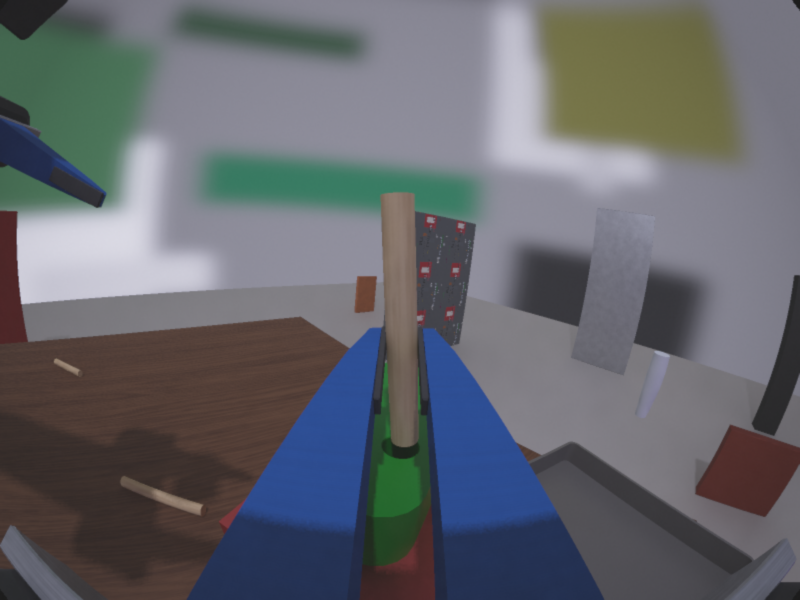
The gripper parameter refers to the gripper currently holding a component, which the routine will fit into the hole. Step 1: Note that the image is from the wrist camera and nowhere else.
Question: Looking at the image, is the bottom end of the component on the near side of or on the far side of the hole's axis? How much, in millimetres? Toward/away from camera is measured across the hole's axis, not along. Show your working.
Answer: Bottom at (404, 438), hole at (400, 446)
Gap along the axis ≈ 0.7 mm
Pushed straight in, it lands at (404, 440)
Its miss has a component of 6.5 px to the far side
Scale that way ≈ 2.08 px/mm
Offset = 6.5 / 2.08 = 3.1 mm
So: 3.1 mm to the far side

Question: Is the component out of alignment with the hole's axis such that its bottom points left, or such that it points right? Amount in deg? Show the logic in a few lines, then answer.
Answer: Bottom at (404, 438)
50 mm back along its center line: (399, 265)
If it were straight, that would be at (427, 266)
The difference has a component of 27.7 px left
At about 4.18 px/mm, that's 27.7 / 4.18 = 6.6 mm
Its rear end leans asin(6.6 / 50) = 8° that way, so its bottom points right
So: 8 deg right

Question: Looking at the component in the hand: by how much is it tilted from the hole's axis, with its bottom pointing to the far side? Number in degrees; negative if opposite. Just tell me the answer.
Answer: 1

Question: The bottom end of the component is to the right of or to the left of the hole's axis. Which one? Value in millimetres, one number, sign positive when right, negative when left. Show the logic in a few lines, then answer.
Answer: Bottom at (404, 438), hole at (400, 446)
Gap along the axis ≈ 0.7 mm
Pushed straight in, it lands at (404, 440)
Its miss has a component of 3.0 px right
Scale that way ≈ 3.46 px/mm
Offset = 3.0 / 3.46 = 0.9 mm
So: 0.9

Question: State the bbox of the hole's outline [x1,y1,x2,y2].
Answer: [382, 435, 418, 458]

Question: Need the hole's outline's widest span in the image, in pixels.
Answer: 37

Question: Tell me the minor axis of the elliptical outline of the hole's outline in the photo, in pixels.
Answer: 22

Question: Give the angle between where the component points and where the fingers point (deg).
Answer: 104

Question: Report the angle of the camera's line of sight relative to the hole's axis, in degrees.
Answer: 51

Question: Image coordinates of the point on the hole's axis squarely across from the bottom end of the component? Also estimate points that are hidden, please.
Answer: (400, 444)
